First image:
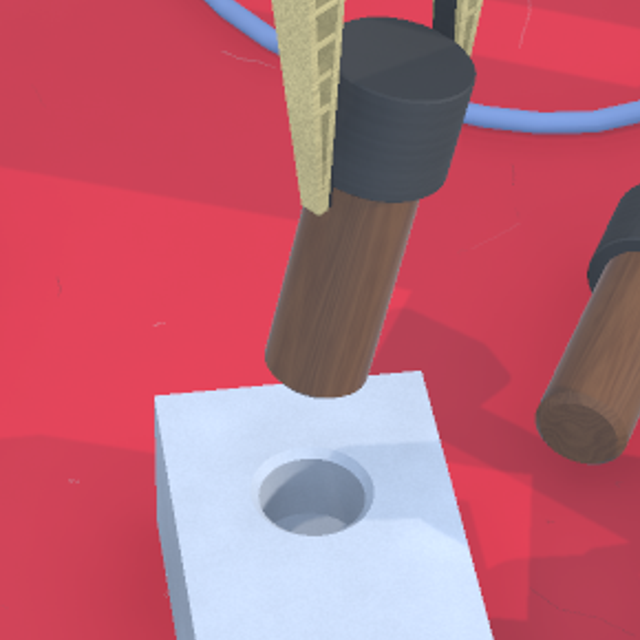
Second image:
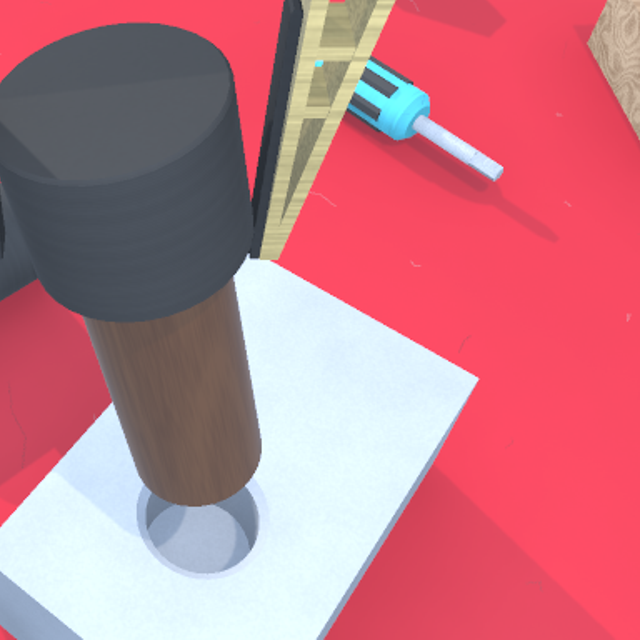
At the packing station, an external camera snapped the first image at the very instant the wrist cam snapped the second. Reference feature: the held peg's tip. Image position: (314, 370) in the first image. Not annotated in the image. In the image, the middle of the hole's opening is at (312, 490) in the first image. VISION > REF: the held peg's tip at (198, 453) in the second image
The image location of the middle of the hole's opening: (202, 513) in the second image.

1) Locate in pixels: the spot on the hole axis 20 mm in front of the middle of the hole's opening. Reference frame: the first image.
(313, 430)
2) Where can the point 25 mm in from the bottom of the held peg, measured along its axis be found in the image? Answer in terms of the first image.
(338, 283)
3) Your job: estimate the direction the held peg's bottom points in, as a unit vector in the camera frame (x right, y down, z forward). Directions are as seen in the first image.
[-0.15, 0.76, 0.63]
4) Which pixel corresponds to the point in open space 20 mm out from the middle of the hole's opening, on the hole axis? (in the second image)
(209, 471)
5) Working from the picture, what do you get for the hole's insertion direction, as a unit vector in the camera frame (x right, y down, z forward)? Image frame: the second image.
[0.00, 0.64, 0.77]
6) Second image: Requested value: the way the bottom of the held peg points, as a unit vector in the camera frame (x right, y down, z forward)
[0.20, 0.69, 0.70]
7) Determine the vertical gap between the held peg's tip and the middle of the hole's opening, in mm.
34 mm
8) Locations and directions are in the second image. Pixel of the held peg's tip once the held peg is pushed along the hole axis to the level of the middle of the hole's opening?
(187, 528)
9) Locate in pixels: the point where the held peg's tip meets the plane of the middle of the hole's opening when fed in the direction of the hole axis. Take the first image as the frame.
(311, 475)
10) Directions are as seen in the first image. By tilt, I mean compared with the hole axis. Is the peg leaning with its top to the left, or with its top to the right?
Top to the right
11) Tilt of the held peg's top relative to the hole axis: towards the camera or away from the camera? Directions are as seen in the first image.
away
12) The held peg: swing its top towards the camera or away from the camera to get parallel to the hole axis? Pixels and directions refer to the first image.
towards
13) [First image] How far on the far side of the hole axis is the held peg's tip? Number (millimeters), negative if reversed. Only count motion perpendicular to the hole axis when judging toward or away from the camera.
+5
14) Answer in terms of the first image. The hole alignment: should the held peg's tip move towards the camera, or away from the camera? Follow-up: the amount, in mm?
towards, 5 mm
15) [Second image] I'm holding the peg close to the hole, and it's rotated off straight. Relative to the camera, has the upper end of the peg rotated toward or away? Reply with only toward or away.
away
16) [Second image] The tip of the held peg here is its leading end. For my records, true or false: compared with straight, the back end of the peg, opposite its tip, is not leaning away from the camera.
False
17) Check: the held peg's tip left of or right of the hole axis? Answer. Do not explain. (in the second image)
left
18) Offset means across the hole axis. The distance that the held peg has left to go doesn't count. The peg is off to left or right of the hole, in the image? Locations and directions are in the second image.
Left
